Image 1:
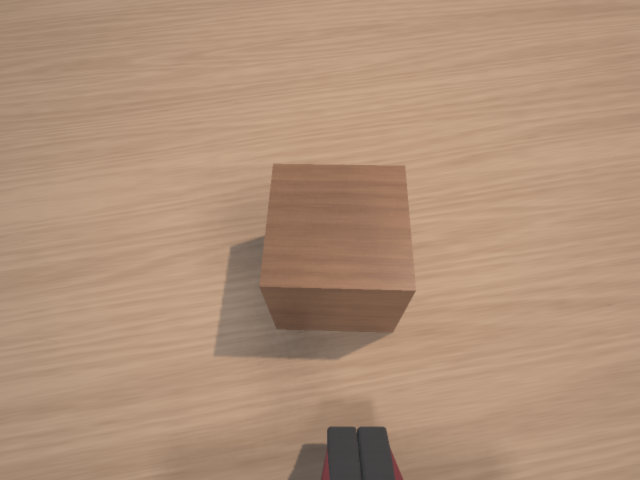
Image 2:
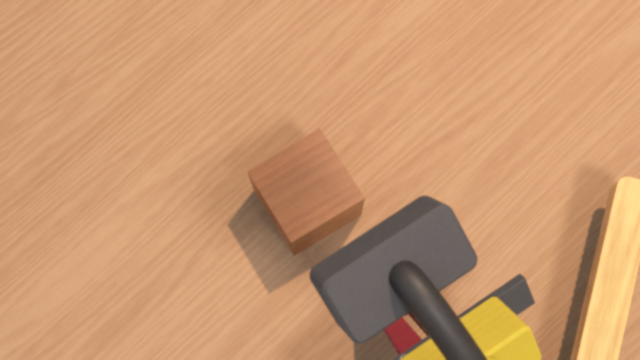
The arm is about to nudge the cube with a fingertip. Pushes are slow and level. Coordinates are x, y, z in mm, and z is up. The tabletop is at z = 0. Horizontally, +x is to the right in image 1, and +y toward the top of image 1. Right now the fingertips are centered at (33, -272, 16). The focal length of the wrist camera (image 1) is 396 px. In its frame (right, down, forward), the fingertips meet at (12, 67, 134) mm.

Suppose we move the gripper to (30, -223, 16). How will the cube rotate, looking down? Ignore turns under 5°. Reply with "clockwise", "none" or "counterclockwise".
none

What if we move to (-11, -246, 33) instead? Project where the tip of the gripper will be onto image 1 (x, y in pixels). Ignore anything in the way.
(225, 348)
